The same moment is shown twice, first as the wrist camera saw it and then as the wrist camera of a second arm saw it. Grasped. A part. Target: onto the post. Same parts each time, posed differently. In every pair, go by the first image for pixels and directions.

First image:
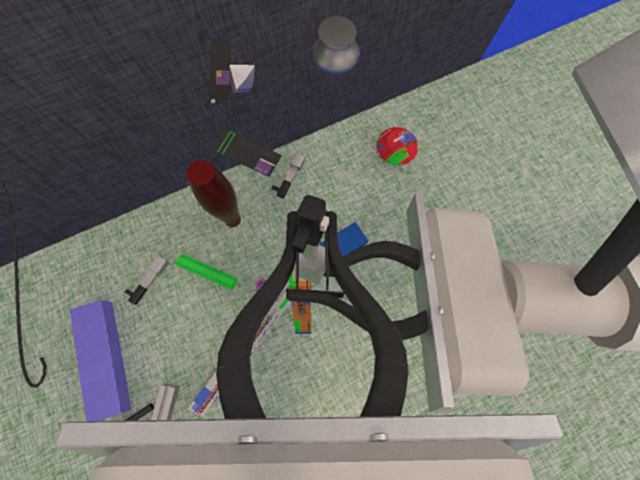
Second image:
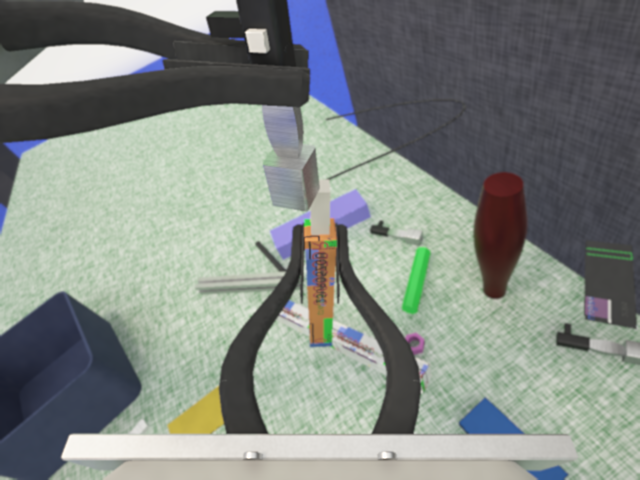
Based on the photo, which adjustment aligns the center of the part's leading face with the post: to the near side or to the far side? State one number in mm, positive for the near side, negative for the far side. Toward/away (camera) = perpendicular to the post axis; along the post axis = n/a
-8.2
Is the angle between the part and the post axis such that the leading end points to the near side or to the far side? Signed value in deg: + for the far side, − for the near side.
5
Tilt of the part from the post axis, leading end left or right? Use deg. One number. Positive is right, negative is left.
0
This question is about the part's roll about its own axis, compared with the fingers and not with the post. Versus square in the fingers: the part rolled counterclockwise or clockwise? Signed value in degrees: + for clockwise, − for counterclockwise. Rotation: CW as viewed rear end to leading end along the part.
22

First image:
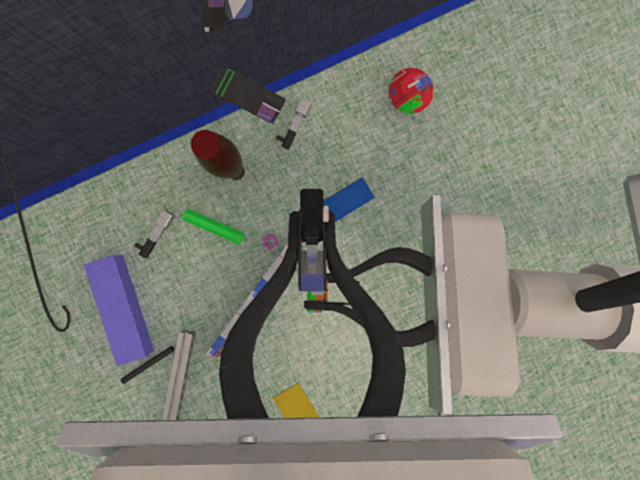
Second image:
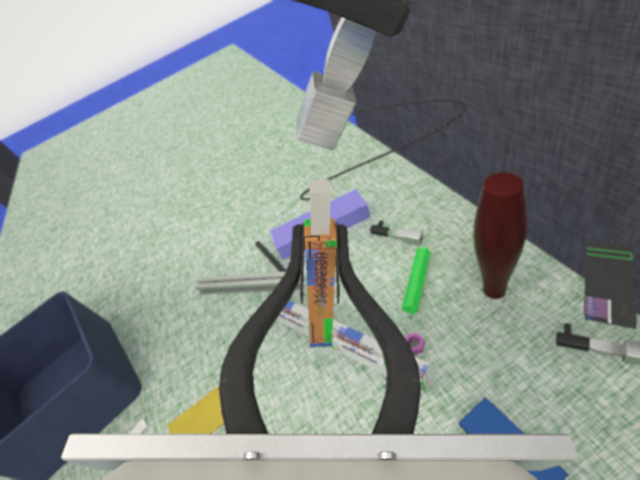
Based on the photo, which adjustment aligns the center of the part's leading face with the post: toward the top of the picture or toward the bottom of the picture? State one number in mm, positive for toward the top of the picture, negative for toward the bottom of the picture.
1.4
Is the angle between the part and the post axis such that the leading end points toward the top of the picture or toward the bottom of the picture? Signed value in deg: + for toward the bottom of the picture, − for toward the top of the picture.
21
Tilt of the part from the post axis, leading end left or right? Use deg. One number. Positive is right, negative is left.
1
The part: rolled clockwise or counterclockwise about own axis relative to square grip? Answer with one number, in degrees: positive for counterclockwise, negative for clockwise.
0
